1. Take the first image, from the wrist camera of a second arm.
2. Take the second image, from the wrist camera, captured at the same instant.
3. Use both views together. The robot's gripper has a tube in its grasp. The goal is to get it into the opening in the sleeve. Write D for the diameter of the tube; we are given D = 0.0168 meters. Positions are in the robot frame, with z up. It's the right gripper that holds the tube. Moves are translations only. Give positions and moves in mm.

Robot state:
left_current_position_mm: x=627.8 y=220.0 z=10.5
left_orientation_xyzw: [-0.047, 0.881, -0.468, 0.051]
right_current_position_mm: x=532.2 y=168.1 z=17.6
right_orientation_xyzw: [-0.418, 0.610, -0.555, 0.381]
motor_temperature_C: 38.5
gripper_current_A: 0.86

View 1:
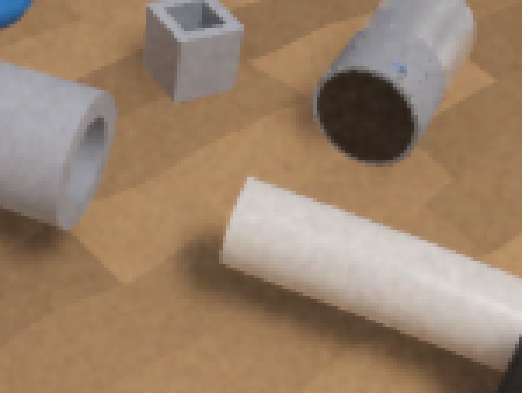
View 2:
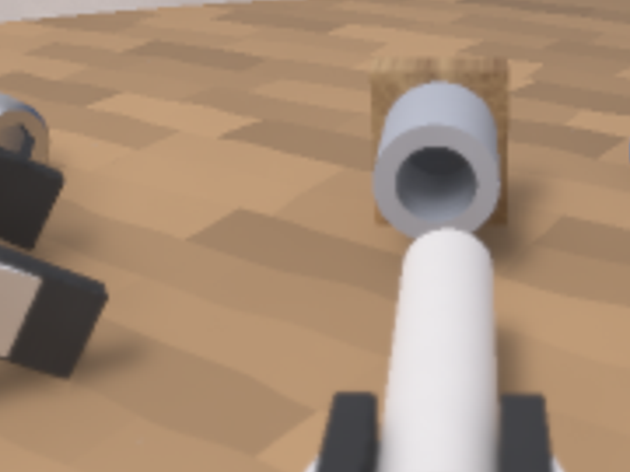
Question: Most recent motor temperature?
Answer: 38.5 C
